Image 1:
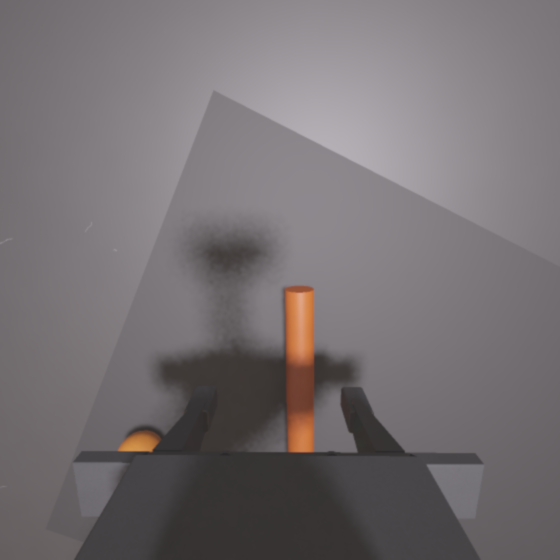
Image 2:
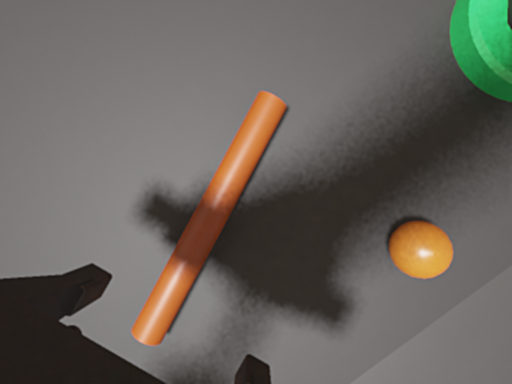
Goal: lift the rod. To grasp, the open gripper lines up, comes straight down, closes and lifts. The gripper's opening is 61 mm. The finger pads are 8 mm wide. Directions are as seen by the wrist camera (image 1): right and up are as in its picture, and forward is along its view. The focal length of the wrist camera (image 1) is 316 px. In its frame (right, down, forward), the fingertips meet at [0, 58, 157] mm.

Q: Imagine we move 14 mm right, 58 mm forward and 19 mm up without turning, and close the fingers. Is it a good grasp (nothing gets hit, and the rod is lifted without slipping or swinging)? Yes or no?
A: Yes

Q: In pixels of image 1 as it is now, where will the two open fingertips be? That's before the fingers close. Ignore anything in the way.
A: [254, 336] and [344, 336]

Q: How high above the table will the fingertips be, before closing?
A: 6 mm

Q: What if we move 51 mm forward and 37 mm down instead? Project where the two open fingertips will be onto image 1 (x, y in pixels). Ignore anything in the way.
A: [232, 424] and [325, 425]

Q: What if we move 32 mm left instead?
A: [152, 395] and [275, 396]

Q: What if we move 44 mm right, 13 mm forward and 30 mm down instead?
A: [303, 442] and [417, 443]
